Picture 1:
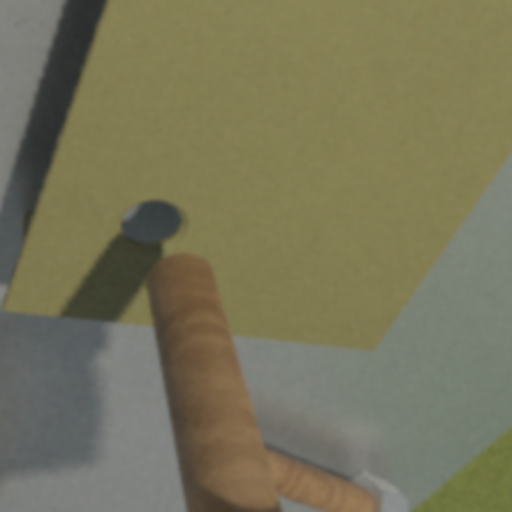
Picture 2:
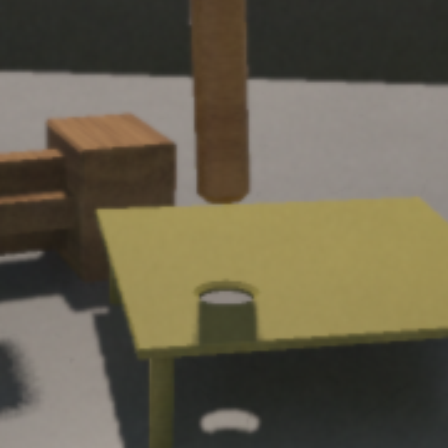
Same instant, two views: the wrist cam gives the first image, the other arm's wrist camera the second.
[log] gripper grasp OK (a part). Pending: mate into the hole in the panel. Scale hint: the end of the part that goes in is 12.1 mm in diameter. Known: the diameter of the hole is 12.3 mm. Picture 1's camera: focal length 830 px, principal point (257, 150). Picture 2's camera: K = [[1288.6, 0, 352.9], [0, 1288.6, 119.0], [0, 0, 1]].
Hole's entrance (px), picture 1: (151, 227)
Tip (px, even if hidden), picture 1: (178, 273)
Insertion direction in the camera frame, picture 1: [-0.22, -0.60, 0.77]
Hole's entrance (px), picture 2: (226, 292)
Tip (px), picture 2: (224, 200)
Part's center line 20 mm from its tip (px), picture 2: (221, 113)
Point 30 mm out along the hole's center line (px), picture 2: (229, 162)
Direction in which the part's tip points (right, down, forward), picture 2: [0.02, 0.99, 0.14]
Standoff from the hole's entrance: 19.3 mm
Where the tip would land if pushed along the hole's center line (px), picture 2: (222, 281)
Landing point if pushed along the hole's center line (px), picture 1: (164, 202)
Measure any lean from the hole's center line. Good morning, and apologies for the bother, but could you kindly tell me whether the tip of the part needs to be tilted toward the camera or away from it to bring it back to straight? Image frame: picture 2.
Away
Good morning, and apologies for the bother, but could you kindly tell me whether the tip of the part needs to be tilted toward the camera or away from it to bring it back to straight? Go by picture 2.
Away
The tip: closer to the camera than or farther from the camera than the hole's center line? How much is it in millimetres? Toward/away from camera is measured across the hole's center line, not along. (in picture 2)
6.6 mm farther
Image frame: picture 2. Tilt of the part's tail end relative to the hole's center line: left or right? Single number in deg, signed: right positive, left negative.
-3
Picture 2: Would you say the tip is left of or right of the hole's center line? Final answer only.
Left
